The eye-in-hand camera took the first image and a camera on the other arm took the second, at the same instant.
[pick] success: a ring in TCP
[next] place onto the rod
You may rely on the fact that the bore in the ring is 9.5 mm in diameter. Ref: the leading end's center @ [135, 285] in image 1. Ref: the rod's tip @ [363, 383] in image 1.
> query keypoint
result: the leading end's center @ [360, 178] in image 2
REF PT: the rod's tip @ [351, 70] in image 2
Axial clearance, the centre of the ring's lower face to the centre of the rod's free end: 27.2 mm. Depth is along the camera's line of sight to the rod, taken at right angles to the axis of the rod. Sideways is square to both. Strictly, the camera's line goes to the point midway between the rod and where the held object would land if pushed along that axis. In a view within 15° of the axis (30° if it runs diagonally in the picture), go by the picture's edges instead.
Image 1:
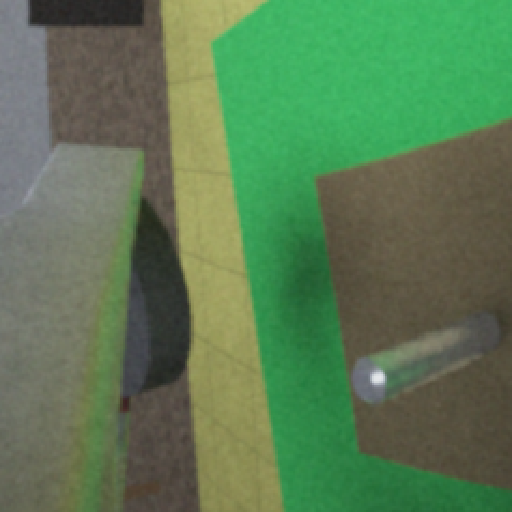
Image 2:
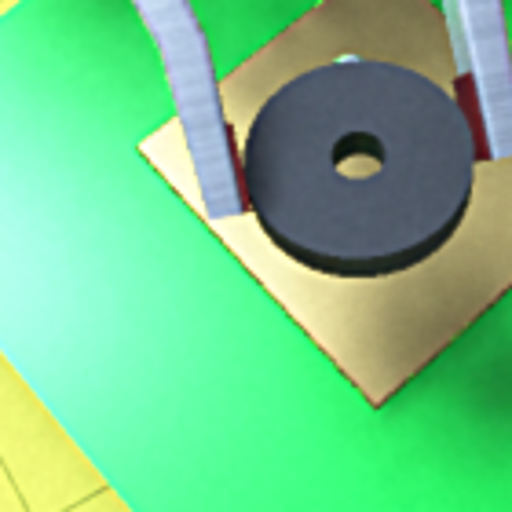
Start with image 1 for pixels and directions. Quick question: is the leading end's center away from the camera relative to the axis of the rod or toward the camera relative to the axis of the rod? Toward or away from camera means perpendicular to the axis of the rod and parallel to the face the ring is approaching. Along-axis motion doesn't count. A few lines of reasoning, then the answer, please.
Image 1: leading end at [135, 285], rod at [363, 383]
Image 2: leading end at [360, 178], rod at [351, 70]
Let g be the gap along the axis, d the offset away from image 1's camera, and s the offset downward in image 1
s ≈ -27.7 mm
In image 1 it looks 32.8 mm out along the axis: 0.84 g + 0.54 d + 0.07 s = 32.8
In image 2 it looks -19.2 mm out along the axis: 0.46 g - 0.53 d + 0.71 s = -19.2
Solving: g = 26.9 mm, d = 22.5 mm
=> Away
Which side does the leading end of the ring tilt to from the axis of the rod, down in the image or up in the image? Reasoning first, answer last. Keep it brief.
Leading end at [135, 285]
10 mm back along its center line: [85, 296]
If it were straight, that would be at [82, 292]
The difference has a component of 5.1 px down in the image
At about 5.31 px/mm, that's 5.1 / 5.31 = 1.0 mm
Its tail end leans asin(1.0 / 10) = 6° that way, so its leading end points up in the image
=> Up
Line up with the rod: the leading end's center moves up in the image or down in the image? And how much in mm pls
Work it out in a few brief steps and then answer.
Leading end at [135, 285], rod at [363, 383]
Gap along the axis ≈ 27.2 mm
Pushed straight on, it lands at [264, 263]
Its miss has a component of 142.6 px up in the image
Scale that way ≈ 5.15 px/mm
Offset = 142.6 / 5.15 = 27.7 mm
=> Down, 27.7 mm
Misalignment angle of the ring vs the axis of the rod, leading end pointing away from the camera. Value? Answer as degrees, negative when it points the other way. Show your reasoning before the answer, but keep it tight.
Leading end at [135, 285]
10 mm back along its center line: [85, 296]
If it were straight, that would be at [82, 292]
The difference has a component of 1.5 px toward the camera
At about 1.34 px/mm, that's 1.5 / 1.34 = 1.1 mm
Its tail end leans asin(1.1 / 10) = 6° that way, so its leading end points away from the camera
=> 6
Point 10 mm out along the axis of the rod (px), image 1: [312, 401]
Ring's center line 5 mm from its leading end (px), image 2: [359, 163]
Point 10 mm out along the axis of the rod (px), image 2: [350, 47]
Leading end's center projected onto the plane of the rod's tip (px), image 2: [360, 230]
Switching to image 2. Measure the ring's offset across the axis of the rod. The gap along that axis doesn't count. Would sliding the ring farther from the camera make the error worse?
No
